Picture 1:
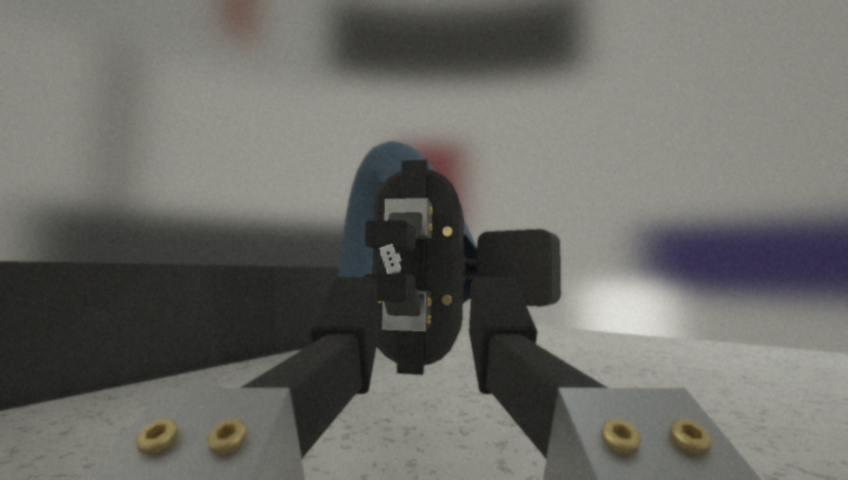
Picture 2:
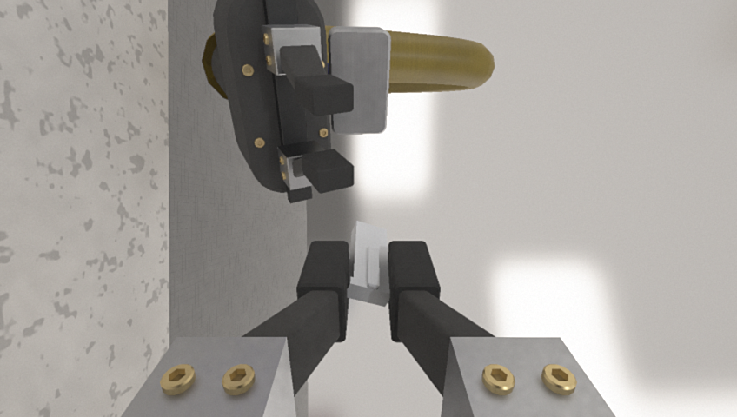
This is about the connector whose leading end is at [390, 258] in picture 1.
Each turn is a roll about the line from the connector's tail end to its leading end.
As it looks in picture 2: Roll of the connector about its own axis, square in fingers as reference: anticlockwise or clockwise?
Clockwise
